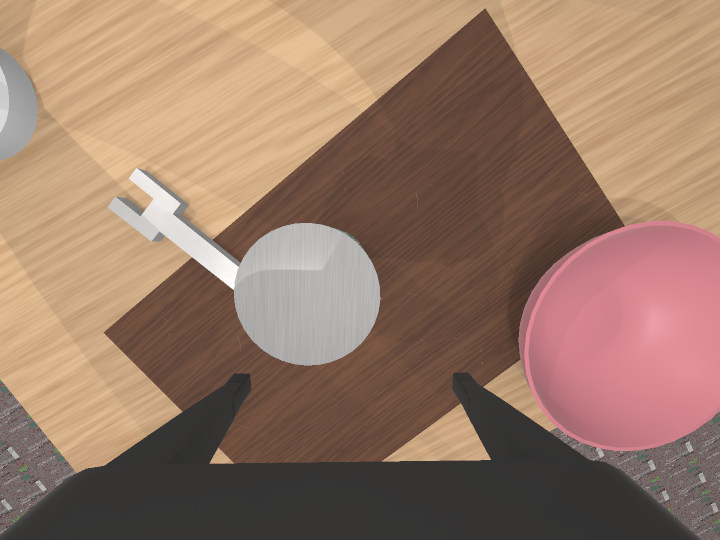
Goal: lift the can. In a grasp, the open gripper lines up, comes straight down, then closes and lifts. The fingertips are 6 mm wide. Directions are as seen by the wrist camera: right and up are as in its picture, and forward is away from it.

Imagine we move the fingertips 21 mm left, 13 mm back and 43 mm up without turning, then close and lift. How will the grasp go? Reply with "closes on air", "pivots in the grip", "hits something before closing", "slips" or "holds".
holds
